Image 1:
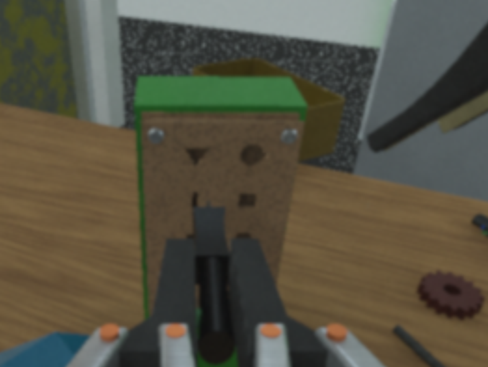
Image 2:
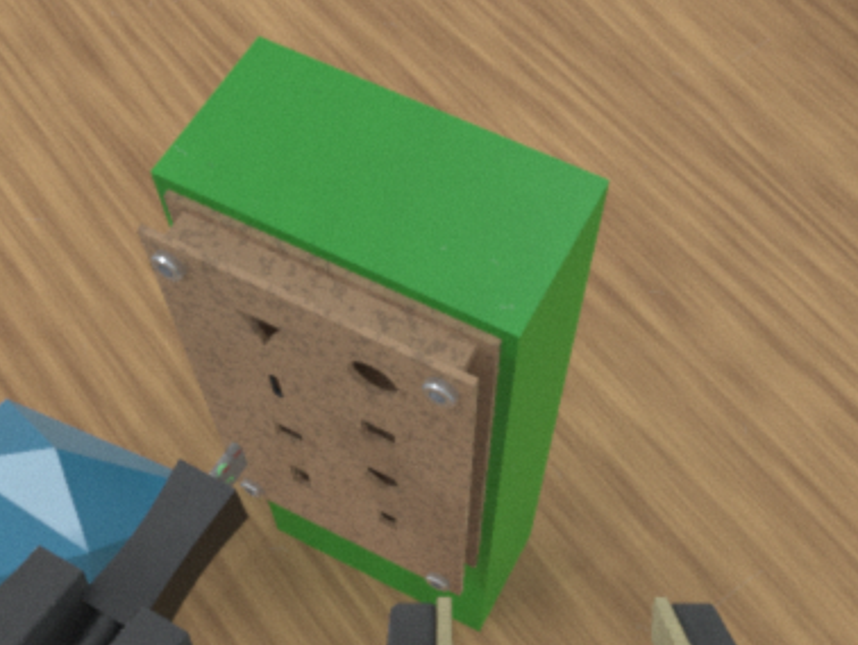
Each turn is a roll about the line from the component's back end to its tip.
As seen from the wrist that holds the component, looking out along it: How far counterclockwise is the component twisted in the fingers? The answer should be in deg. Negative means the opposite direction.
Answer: 0
